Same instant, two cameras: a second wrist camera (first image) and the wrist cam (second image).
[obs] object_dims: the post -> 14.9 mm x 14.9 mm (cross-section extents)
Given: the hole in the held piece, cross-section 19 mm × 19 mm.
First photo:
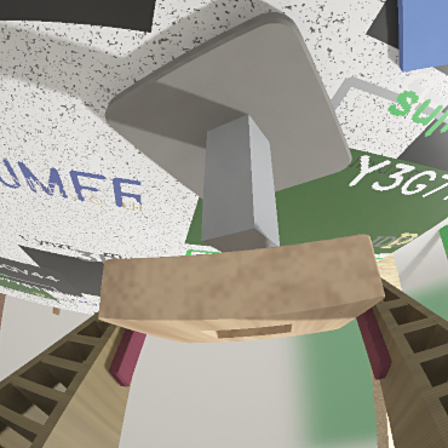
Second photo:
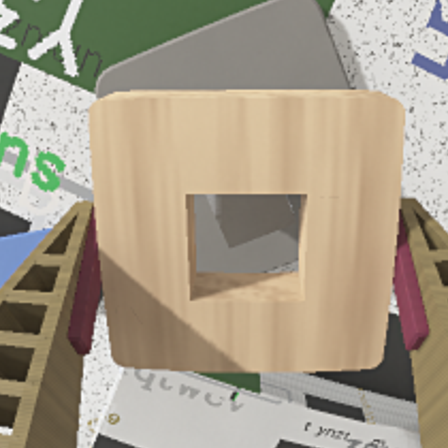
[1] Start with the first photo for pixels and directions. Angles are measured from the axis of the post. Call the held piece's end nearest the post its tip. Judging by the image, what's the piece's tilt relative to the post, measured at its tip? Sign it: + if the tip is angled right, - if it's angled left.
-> -1.8°
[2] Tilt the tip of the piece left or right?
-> Right
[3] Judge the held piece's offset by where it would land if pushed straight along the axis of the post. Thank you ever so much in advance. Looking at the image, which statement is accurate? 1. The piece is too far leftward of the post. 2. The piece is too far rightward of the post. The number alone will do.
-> 2
